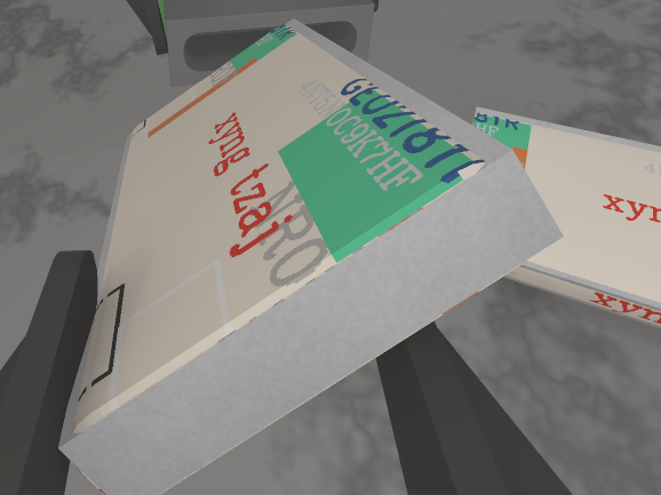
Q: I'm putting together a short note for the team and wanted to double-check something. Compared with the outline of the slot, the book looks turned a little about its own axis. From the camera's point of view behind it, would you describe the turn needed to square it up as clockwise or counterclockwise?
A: Clockwise

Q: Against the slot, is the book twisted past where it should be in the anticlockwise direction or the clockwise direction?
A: anticlockwise

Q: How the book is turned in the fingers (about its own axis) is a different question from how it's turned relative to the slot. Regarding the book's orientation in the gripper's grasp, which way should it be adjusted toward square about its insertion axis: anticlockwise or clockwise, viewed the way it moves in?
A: Clockwise

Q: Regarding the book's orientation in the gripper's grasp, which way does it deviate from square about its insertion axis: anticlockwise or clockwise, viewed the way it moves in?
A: Anticlockwise

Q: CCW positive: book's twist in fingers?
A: +33°

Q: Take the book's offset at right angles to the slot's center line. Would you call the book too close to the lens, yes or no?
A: Yes

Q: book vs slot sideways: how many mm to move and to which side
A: 22.2 mm, right

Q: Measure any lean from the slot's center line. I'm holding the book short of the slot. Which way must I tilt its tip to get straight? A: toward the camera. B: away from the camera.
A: A

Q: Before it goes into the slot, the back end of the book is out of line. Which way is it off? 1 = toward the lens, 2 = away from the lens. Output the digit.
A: 1

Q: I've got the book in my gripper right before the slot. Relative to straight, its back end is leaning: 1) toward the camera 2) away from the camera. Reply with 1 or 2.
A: 1
